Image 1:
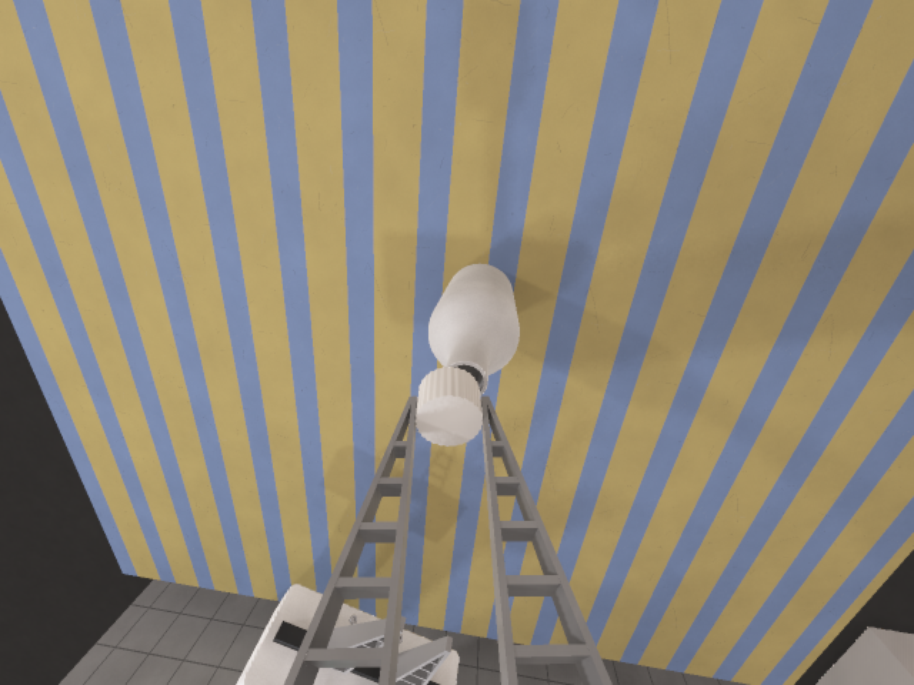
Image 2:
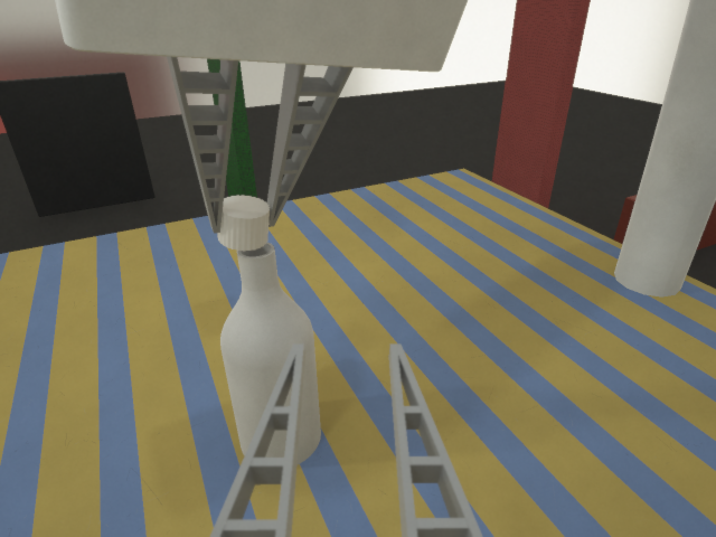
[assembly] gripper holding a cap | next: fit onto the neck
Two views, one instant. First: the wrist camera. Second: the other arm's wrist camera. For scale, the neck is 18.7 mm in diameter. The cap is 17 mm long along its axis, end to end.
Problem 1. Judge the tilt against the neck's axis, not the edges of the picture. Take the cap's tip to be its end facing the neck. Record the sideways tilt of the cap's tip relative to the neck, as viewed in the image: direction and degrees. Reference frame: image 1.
Left, 8.3°
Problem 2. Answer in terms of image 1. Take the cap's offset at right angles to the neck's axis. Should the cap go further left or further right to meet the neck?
right
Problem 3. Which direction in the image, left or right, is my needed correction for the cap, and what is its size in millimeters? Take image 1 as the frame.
Right, 5.4 mm
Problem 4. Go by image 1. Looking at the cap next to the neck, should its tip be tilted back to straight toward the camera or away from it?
Its tip should be tilted back away from the camera.
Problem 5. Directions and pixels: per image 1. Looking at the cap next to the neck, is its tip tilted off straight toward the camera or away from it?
Its tip is tilted off toward the camera.
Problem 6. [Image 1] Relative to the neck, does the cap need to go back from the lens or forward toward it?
Forward toward the lens, 1.4 mm.
